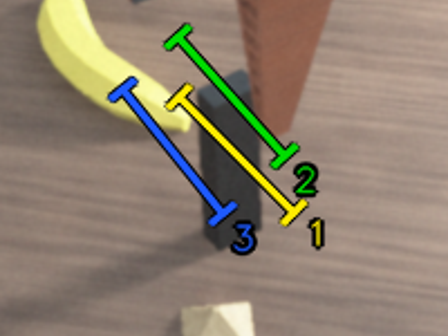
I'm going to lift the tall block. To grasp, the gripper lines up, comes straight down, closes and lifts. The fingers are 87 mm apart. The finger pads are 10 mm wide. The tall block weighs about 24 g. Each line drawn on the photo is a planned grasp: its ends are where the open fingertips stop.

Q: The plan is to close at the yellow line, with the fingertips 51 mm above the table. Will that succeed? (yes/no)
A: yes
